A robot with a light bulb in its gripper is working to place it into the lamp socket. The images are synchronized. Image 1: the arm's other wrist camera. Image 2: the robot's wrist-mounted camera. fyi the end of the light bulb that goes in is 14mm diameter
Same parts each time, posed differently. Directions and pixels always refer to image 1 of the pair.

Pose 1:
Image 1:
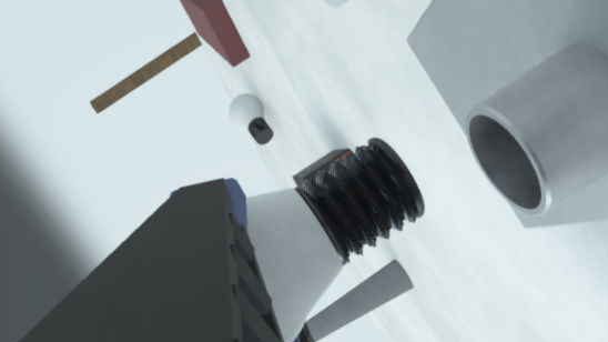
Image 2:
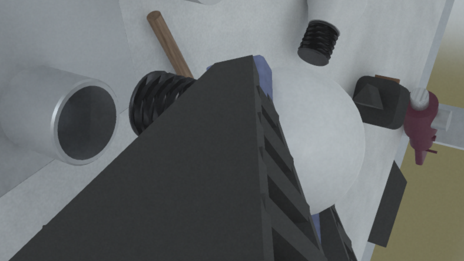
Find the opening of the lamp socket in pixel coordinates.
(503, 162)

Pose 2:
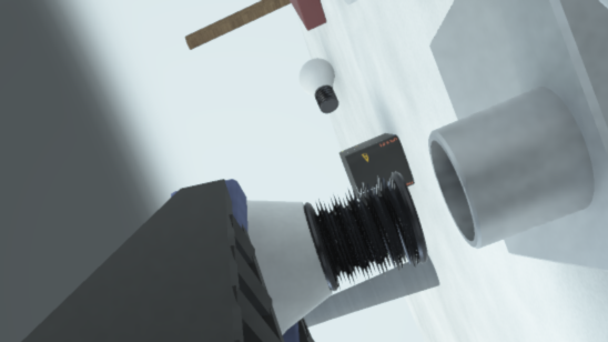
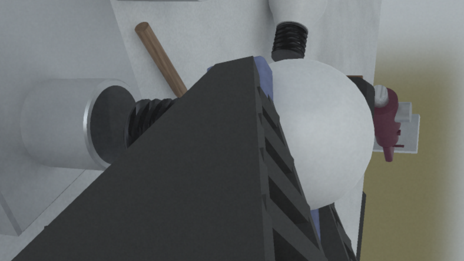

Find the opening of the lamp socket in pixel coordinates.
(451, 191)

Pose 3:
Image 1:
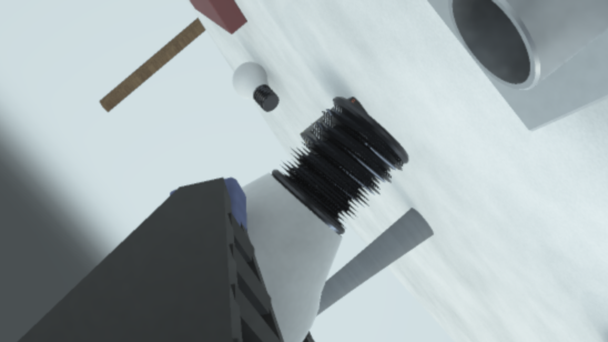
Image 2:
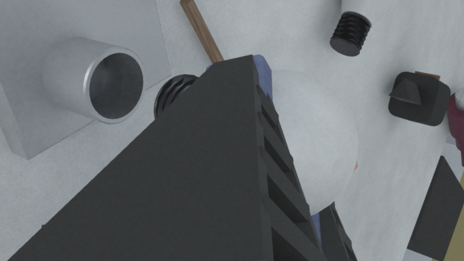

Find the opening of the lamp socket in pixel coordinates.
(489, 38)

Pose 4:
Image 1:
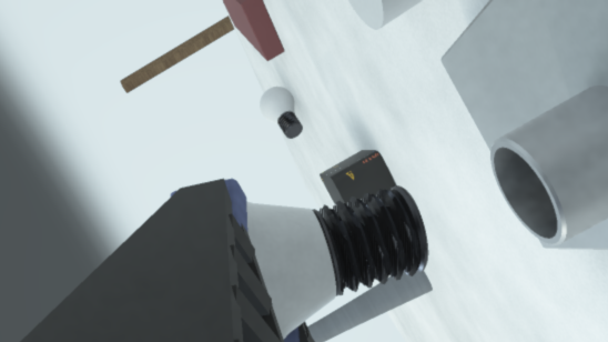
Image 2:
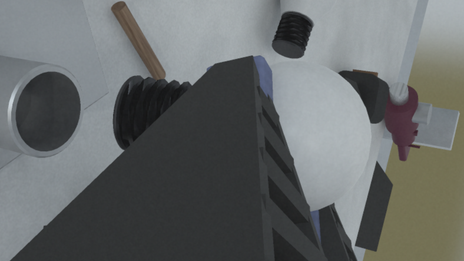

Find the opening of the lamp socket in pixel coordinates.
(524, 193)

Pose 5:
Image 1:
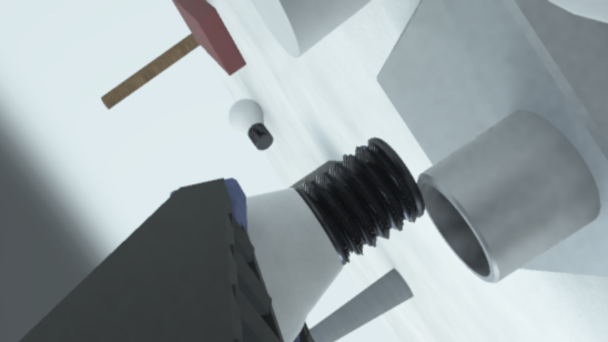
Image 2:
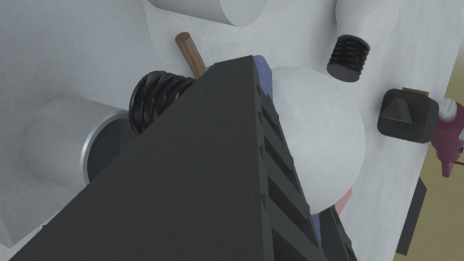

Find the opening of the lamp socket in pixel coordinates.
(454, 230)
